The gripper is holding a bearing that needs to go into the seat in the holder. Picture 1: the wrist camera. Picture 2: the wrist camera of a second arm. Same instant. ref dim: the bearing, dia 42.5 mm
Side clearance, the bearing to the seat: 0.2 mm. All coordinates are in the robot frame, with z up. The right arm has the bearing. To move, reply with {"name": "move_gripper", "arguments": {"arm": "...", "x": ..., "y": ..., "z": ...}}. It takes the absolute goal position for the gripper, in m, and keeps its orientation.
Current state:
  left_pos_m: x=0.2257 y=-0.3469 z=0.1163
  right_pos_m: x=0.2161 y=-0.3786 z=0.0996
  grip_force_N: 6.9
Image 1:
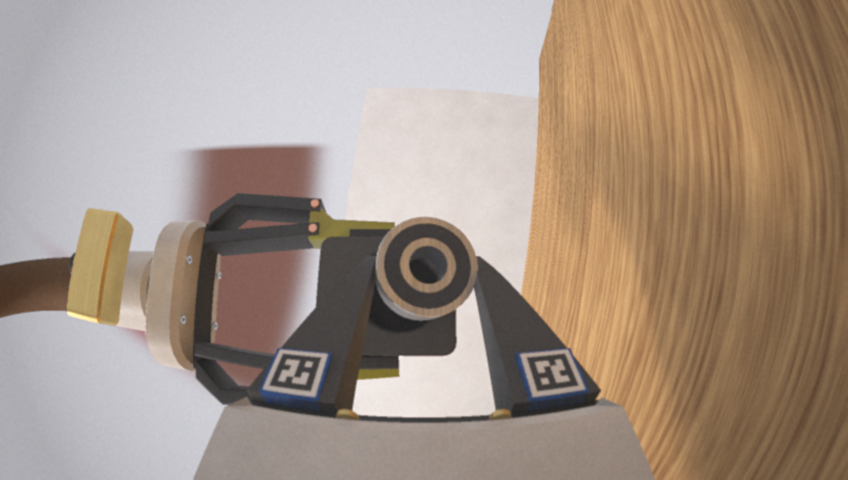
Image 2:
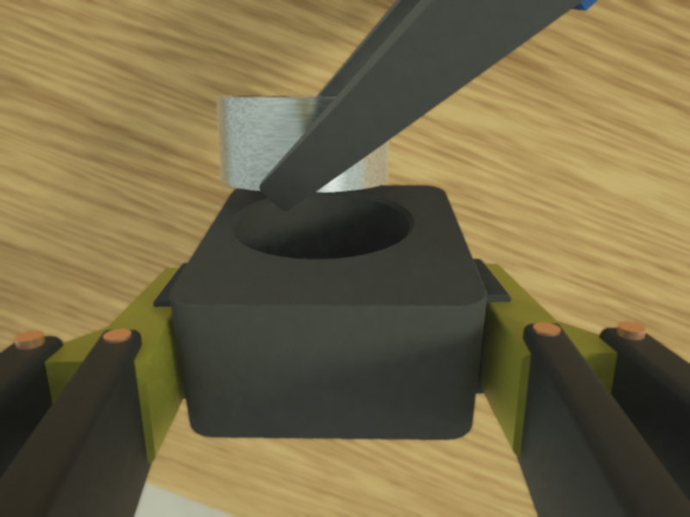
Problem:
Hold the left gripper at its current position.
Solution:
{"name": "move_gripper", "arguments": {"arm": "left", "x": 0.2257, "y": -0.3469, "z": 0.1163}}
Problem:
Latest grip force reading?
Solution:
6.9 N
